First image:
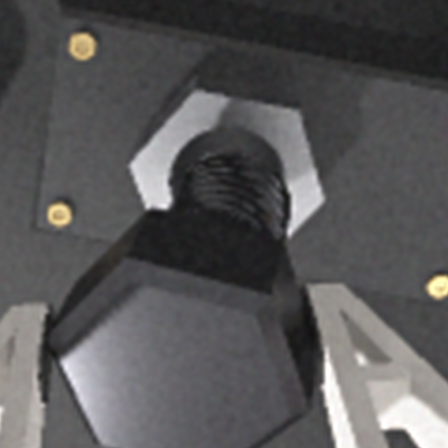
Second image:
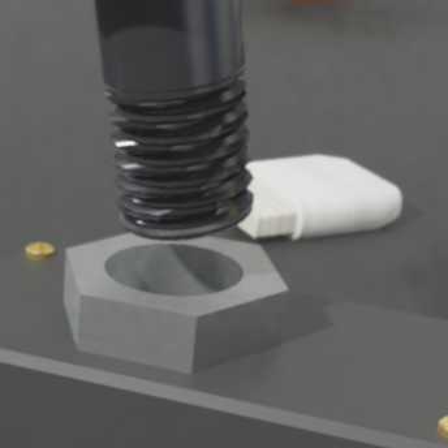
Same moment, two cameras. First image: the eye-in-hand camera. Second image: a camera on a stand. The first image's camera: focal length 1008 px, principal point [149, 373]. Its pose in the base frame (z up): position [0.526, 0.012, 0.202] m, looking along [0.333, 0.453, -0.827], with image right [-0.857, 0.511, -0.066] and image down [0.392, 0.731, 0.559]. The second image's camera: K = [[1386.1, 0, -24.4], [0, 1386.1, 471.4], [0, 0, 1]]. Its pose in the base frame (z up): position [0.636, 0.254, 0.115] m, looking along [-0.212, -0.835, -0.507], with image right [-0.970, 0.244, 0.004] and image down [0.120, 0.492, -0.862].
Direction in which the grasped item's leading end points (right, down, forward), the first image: [0.22, -0.59, 0.78]
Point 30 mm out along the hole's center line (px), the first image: [226, 263]

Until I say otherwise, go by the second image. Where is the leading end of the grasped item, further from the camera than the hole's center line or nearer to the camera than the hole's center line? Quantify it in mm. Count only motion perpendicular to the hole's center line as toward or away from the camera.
0.0 mm

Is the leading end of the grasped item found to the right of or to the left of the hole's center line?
Right

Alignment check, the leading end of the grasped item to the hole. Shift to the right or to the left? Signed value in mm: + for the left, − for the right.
1.2
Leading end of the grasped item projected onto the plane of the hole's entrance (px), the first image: [234, 182]
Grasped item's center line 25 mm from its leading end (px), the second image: [171, 43]

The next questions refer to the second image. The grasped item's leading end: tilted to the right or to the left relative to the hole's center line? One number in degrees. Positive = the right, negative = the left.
9
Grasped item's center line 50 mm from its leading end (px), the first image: [174, 378]
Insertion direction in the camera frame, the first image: [0.07, -0.56, 0.83]
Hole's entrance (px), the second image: [173, 268]
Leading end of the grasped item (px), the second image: [186, 216]
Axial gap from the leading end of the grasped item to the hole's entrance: 8.2 mm
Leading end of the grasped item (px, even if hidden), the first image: [234, 202]
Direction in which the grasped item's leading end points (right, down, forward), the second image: [0.16, 0.85, 0.50]
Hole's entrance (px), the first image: [227, 183]

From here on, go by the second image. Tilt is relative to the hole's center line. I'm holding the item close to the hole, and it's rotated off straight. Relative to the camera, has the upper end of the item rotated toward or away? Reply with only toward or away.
toward

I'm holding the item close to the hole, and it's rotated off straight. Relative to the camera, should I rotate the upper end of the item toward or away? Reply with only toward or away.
away
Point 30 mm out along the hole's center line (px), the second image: [190, 64]
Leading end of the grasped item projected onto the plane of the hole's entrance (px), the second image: [181, 269]

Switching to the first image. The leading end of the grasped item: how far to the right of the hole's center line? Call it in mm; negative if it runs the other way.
1.2

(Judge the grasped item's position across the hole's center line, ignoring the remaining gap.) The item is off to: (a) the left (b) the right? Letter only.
b
